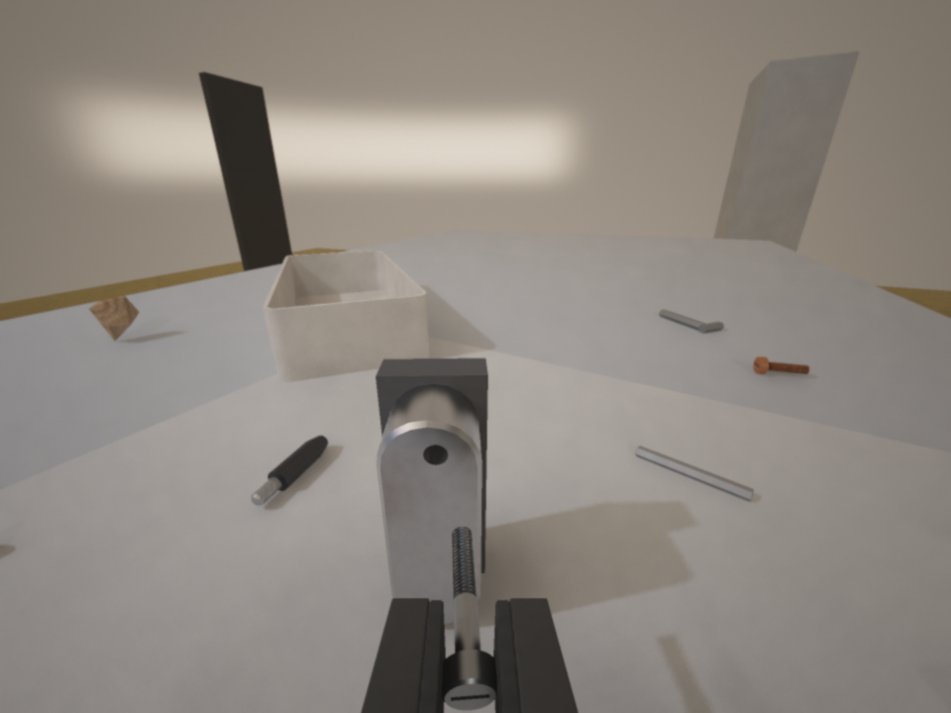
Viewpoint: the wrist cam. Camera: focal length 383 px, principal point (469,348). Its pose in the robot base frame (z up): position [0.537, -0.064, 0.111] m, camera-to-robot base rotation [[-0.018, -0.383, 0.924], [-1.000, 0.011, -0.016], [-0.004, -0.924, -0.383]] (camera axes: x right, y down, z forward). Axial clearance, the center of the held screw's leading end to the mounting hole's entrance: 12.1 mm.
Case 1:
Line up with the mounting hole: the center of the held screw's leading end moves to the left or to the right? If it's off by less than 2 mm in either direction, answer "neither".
left
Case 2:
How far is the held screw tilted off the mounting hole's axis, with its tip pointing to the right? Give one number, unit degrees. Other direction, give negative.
-2.7
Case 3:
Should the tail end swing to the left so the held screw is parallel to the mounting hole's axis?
yes
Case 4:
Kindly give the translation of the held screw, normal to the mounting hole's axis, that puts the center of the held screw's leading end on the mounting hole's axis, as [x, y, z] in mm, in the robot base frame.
[0.0, 5.5, 8.9]
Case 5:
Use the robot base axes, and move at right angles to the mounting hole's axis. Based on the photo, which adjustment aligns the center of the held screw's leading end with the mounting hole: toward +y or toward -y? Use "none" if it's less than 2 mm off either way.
+y
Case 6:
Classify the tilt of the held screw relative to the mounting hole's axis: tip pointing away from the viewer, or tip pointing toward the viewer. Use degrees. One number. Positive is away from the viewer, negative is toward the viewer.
-2.5
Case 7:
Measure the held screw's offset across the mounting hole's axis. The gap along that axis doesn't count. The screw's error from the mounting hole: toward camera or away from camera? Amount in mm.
Away from camera, 8.5 mm.
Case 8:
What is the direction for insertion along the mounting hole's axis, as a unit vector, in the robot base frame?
[1.00, 0.00, 0.00]
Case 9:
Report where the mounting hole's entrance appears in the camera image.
(435,455)
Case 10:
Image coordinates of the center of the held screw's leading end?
(461,532)
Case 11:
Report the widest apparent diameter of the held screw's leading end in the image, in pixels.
21 px
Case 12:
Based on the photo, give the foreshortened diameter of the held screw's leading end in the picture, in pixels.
14 px
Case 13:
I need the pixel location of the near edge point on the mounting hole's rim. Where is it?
(435,444)
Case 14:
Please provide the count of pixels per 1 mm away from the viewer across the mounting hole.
3.8
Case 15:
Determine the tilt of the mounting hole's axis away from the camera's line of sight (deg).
38.2°
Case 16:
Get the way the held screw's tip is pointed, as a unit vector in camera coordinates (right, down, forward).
[-0.06, -0.42, 0.90]
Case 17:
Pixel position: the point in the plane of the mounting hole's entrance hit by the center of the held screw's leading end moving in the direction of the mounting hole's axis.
(461,487)
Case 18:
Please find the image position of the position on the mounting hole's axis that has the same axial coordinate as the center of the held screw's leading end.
(431,497)
